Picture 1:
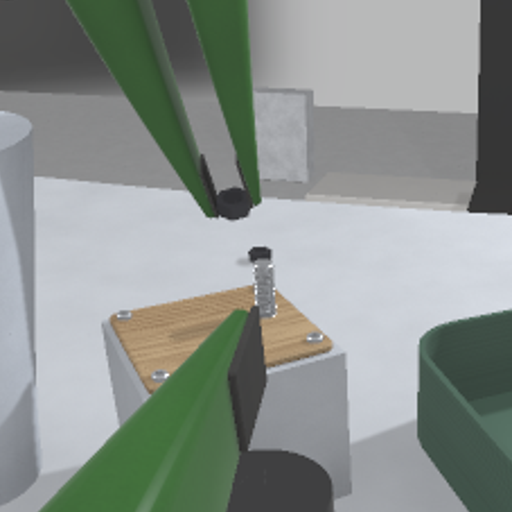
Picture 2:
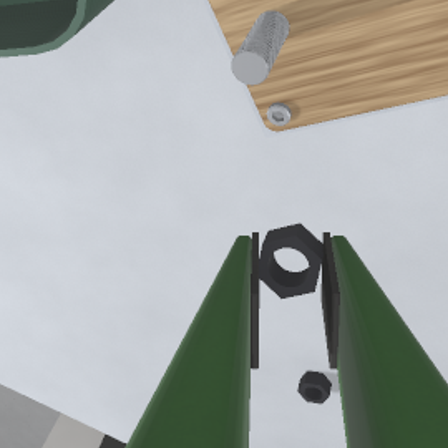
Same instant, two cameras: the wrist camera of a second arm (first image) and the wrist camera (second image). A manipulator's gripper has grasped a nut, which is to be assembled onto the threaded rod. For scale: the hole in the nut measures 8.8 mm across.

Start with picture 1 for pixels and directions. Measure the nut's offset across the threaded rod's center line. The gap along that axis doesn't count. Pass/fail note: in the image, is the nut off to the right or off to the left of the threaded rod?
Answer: Off to the left
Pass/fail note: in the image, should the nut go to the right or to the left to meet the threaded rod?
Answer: To the right
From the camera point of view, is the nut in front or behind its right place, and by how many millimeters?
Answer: Behind, 42 mm
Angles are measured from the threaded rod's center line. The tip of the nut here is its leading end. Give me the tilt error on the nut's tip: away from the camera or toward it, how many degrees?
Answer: Away from the camera, 18°
